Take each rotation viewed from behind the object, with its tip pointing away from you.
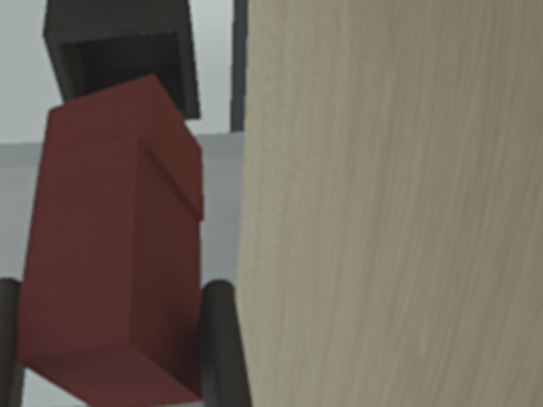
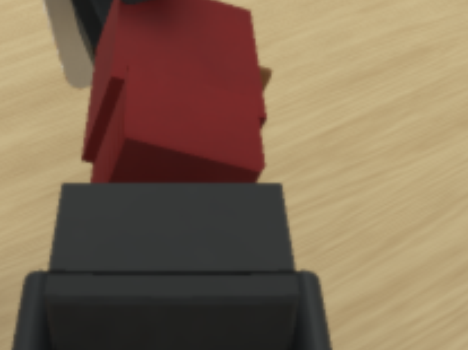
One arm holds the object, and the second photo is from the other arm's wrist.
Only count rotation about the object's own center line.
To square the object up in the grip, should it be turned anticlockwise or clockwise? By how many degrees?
clockwise, 28 degrees
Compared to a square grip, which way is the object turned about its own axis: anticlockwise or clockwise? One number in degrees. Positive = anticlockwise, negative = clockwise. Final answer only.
28
